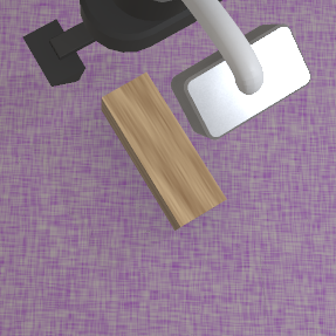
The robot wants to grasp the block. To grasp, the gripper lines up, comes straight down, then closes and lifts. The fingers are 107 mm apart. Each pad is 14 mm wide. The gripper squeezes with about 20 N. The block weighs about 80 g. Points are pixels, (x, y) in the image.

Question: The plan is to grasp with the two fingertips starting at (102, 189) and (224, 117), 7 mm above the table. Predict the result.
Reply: It's held firmly, and lifts cleanly.
